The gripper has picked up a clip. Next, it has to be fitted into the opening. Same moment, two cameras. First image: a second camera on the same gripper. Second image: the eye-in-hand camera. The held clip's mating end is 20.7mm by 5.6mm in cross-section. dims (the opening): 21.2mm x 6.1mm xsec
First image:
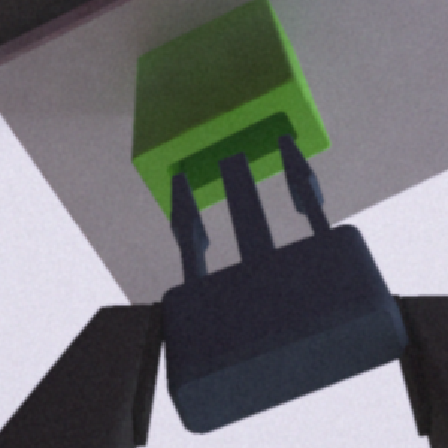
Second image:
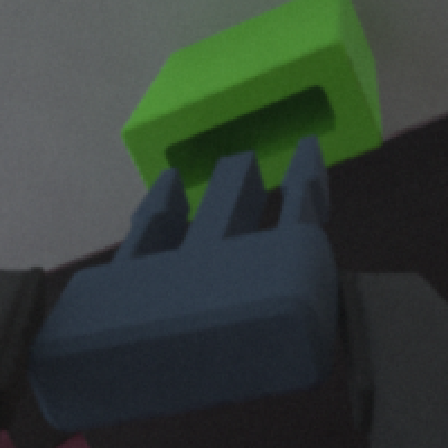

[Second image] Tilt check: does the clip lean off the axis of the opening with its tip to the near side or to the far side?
near side
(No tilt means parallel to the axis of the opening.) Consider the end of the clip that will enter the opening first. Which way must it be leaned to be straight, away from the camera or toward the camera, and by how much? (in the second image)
Away from the camera, 3°
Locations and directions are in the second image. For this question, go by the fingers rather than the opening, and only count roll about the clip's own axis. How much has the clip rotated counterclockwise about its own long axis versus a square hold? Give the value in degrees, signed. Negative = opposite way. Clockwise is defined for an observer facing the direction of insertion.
17
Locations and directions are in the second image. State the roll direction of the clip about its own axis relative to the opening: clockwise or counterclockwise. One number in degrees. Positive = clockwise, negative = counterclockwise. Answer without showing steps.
8
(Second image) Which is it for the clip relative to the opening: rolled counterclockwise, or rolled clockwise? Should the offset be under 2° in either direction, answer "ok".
clockwise
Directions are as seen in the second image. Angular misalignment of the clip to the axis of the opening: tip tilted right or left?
right
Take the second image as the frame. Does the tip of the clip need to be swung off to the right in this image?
No.
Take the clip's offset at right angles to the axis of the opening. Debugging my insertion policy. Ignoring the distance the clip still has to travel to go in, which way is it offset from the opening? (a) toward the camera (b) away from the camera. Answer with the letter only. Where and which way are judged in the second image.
b
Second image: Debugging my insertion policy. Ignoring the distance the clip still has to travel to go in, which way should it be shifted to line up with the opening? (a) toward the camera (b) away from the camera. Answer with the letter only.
a
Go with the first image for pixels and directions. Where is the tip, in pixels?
(236, 170)
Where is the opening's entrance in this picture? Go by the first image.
(232, 153)
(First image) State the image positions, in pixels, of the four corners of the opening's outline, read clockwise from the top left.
(164, 167), (283, 108), (299, 139), (182, 196)
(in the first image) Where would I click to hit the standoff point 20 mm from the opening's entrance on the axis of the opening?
(243, 221)
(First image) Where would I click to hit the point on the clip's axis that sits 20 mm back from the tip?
(255, 241)
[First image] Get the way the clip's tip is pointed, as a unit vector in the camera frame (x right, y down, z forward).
[-0.18, -0.32, 0.93]
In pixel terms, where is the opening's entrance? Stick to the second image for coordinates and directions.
(250, 138)
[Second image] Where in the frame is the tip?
(244, 175)
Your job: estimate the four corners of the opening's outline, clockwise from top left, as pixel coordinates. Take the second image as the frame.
(161, 148), (321, 82), (340, 128), (182, 191)
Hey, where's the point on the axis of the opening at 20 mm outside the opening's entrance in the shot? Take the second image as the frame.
(235, 192)
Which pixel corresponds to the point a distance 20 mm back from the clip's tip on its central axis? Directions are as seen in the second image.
(218, 246)
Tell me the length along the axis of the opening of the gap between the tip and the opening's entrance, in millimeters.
9
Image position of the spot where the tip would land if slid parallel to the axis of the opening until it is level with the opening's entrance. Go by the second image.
(250, 152)
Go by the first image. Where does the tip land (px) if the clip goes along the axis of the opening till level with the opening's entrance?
(231, 143)
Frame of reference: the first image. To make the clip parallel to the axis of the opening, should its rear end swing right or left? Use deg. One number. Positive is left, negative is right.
3
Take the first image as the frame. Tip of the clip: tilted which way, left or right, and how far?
3° to the left
